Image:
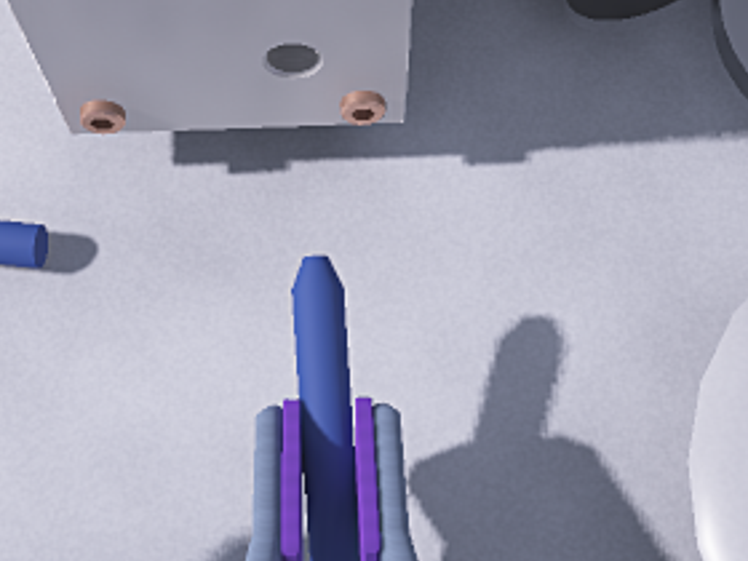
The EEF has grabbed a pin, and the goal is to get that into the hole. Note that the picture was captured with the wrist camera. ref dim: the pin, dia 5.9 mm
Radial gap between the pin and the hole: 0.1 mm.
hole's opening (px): (292, 61)
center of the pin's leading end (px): (315, 256)
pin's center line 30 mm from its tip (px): (333, 522)
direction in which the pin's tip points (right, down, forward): [-0.07, -1.00, -0.01]
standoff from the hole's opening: 24.5 mm
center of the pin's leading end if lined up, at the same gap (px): (296, 253)
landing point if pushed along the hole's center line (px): (310, 66)
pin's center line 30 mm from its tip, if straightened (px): (322, 519)
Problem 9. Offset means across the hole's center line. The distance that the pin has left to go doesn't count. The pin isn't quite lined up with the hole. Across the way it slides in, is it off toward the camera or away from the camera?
away
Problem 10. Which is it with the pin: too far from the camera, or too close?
Too far from the camera, 1.1 mm.
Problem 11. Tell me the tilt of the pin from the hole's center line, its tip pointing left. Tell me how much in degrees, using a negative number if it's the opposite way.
3
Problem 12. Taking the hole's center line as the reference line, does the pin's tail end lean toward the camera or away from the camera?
away
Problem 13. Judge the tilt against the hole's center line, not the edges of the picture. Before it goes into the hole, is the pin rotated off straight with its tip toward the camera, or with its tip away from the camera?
It's rotated with its tip toward the camera.
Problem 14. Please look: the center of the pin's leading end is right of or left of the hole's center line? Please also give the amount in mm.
right, 2.1 mm
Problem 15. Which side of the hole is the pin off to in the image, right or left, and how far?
Right, 2.1 mm
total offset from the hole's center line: 2.4 mm
